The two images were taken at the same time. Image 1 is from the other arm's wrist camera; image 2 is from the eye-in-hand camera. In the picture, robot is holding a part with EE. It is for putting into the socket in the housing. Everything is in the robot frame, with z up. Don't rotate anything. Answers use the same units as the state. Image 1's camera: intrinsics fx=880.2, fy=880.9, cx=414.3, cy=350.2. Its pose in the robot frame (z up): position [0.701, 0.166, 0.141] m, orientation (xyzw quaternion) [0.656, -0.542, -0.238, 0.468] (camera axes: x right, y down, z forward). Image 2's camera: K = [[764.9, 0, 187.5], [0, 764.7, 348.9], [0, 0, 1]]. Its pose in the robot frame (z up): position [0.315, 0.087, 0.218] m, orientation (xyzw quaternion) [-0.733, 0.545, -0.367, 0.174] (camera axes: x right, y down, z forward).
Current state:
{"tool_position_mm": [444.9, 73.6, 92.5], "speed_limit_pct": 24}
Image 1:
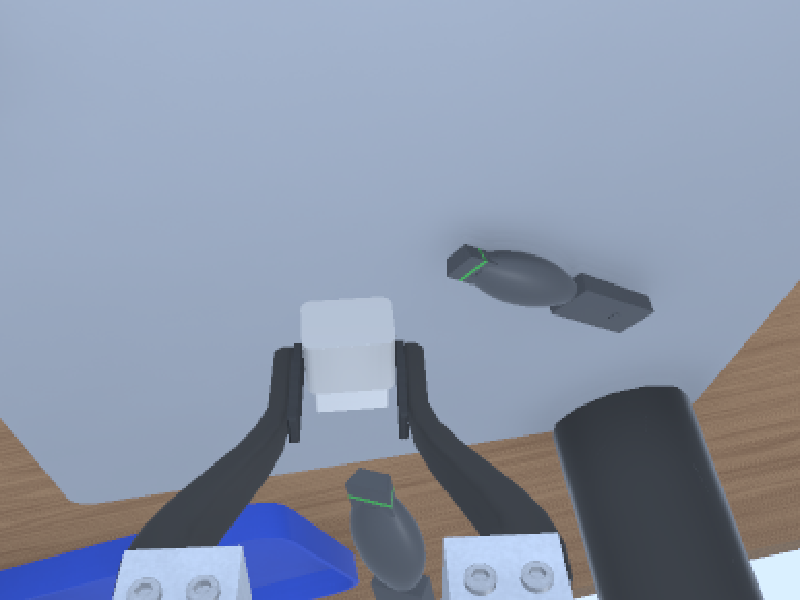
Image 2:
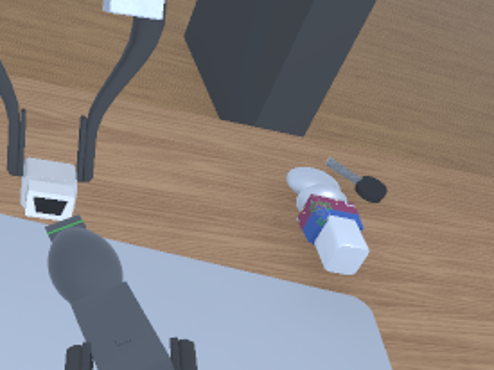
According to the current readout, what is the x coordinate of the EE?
444.9 mm
